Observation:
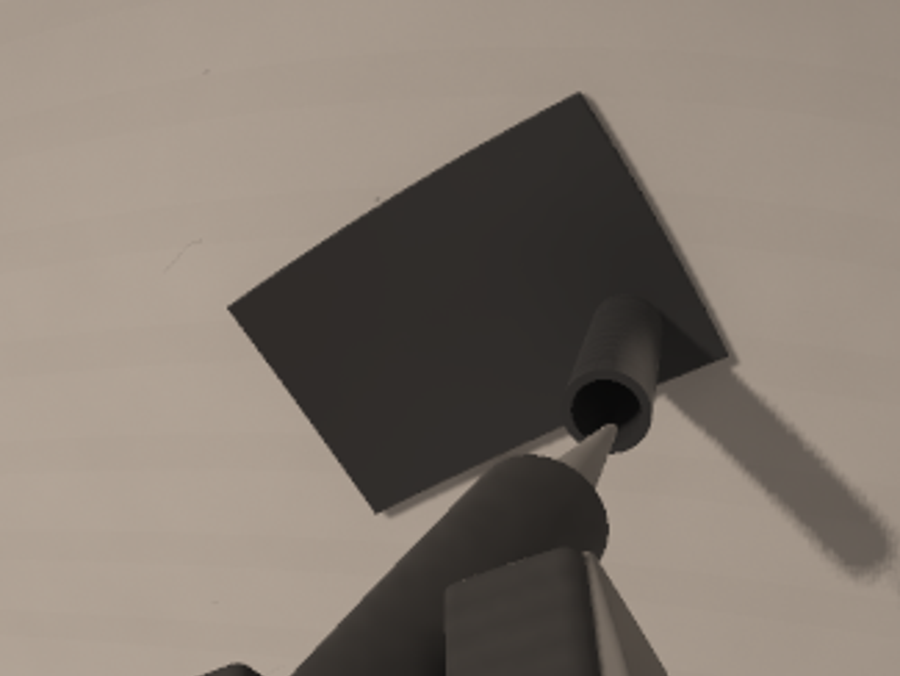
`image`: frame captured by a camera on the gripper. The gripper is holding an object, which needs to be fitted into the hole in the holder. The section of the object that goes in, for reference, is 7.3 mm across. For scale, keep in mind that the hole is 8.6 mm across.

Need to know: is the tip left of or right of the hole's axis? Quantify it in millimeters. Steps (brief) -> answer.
Tip at (611, 429), hole at (606, 412)
Gap along the axis ≈ 6.6 mm
Pushed straight in, it lands at (615, 409)
Its miss has a component of 8.5 px right
Scale that way ≈ 8.34 px/mm
Offset = 8.5 / 8.34 = 1.0 mm
Answer: 1.0 mm right
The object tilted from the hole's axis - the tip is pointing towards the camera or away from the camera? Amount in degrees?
1 deg away
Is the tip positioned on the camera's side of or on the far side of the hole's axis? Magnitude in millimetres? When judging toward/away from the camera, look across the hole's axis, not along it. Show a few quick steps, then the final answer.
Tip at (611, 429), hole at (606, 412)
Gap along the axis ≈ 6.6 mm
Pushed straight in, it lands at (615, 409)
Its miss has a component of 5.2 px towards the camera
Scale that way ≈ 7.53 px/mm
Offset = 5.2 / 7.53 = 0.7 mm
Answer: 0.7 mm to the camera's side
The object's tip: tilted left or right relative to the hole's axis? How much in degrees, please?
9 deg right
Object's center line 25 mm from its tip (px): (545, 512)
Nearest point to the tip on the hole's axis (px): (601, 432)
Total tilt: 9 deg
